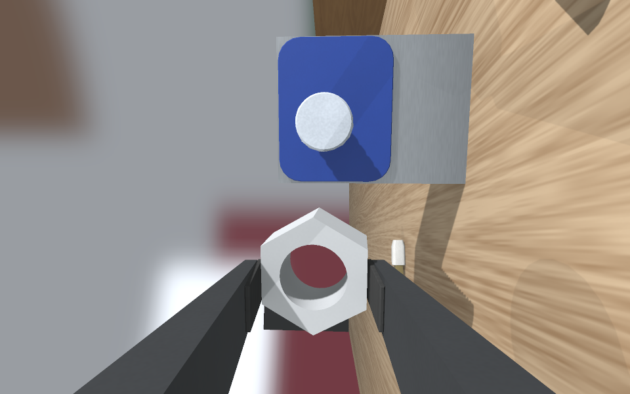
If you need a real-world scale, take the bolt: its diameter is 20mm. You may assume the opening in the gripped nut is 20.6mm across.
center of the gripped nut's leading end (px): (319, 259)
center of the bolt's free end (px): (323, 121)
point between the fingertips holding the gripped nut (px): (314, 277)
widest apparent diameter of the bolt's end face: 56 px
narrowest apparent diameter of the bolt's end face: 54 px
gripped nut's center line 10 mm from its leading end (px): (315, 269)
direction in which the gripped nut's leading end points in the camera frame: [0.12, -0.15, 0.98]
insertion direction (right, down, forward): [0.05, -0.14, 0.99]
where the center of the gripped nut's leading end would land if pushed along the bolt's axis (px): (319, 258)
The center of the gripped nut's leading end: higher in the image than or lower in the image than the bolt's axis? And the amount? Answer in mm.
47.0 mm lower
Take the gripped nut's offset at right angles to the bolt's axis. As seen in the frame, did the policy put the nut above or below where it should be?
Below
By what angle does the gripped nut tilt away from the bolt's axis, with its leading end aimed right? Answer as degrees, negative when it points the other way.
4
